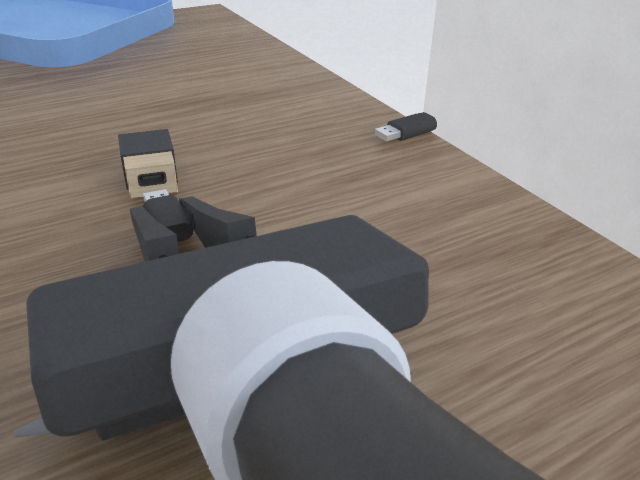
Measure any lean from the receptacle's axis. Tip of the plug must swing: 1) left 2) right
2

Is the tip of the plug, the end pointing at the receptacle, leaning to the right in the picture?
No

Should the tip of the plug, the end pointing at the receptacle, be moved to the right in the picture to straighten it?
Yes

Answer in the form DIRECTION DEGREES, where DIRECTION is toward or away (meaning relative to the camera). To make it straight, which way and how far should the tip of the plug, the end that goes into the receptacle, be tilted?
toward 2

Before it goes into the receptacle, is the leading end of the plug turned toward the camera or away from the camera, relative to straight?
away

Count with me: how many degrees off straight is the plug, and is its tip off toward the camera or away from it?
2 degrees, away from the camera.
